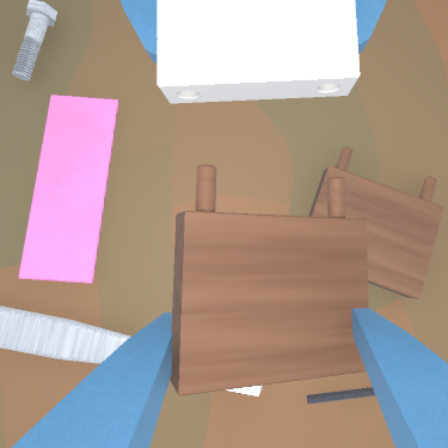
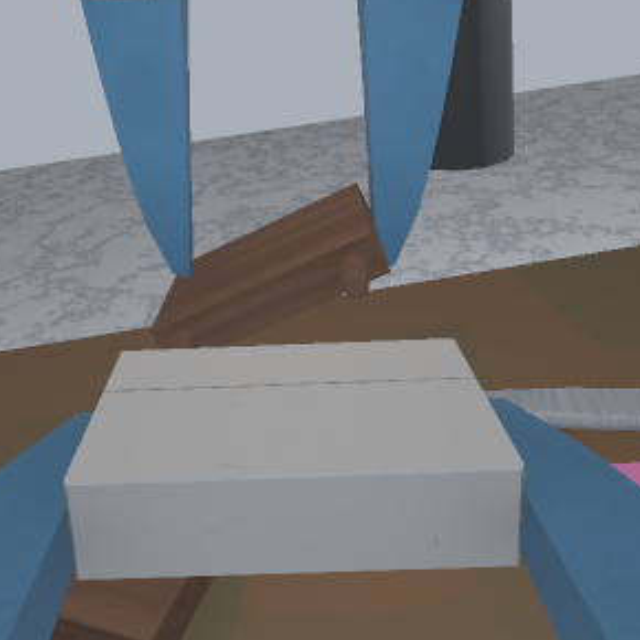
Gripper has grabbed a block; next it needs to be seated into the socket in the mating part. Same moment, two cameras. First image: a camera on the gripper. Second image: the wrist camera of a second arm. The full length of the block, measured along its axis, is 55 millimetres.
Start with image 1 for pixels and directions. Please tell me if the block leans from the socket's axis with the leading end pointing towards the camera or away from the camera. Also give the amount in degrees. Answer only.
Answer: away, 1°
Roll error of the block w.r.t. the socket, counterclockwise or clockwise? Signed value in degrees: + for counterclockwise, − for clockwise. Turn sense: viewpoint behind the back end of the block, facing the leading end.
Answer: -24
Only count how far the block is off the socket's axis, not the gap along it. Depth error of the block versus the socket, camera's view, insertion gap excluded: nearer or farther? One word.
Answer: farther
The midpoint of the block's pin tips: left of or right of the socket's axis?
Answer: right
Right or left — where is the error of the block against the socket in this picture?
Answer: Right
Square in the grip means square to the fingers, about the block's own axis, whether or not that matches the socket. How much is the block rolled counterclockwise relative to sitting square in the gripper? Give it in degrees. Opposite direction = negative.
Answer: -24
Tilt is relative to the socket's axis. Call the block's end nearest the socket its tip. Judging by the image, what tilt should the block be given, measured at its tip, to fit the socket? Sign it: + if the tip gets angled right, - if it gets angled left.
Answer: -3°
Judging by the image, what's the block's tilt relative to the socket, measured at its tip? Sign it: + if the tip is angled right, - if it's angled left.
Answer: 3°
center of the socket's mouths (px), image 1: [257, 91]
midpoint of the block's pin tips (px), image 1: [275, 172]
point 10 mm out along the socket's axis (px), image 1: [259, 124]
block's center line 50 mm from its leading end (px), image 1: [274, 356]
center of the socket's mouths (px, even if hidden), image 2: [288, 382]
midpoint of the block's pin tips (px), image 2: [264, 327]
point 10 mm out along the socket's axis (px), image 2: [287, 355]
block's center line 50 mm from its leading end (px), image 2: [274, 246]
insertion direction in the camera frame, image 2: [-0.01, 0.25, -0.97]
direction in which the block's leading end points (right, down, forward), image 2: [-0.05, 0.27, -0.96]
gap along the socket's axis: 2.39 cm
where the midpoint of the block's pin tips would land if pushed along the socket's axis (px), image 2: [263, 387]
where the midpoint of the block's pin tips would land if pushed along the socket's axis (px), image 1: [272, 91]
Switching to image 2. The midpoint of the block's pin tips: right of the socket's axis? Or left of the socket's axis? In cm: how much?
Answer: left, 0.43 cm
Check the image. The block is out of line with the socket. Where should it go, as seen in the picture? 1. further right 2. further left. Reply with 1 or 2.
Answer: 1
